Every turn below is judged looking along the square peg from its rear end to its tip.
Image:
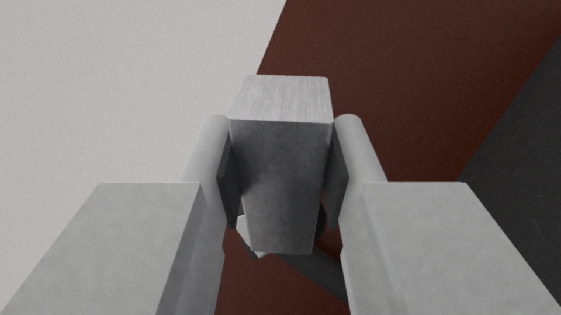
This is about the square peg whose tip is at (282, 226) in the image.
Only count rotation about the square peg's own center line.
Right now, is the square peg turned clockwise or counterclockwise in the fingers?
clockwise
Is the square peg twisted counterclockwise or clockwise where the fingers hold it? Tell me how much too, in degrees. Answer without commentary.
clockwise, 4.5°
